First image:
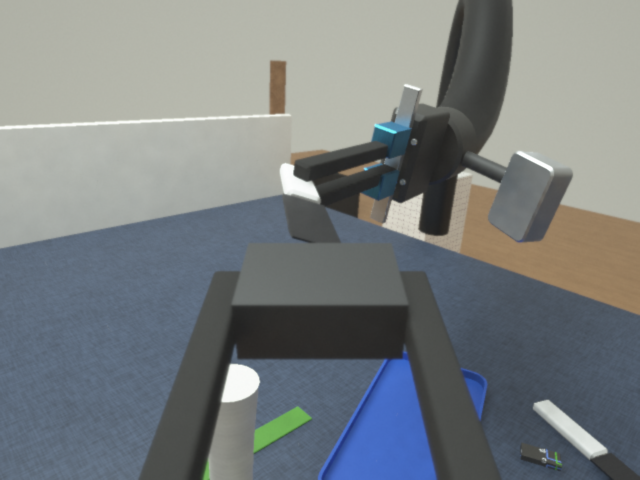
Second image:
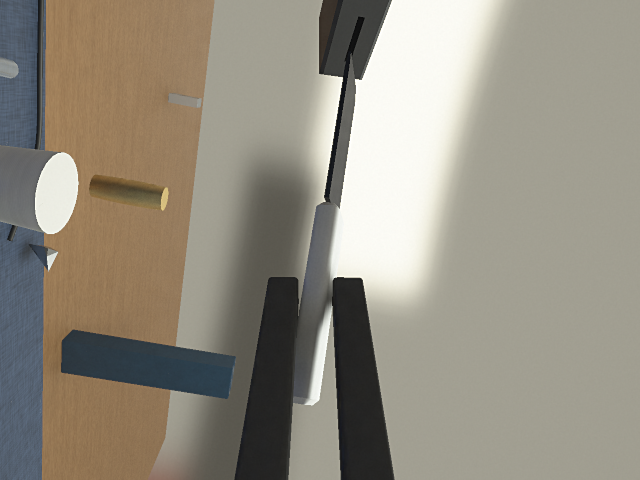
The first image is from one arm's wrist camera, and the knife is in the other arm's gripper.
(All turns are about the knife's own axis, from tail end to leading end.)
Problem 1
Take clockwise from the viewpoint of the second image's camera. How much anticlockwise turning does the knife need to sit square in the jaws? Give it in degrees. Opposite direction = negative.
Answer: -10
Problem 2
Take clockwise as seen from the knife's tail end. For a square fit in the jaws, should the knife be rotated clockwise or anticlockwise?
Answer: clockwise
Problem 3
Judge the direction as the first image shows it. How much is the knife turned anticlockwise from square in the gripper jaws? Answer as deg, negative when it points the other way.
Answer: -10
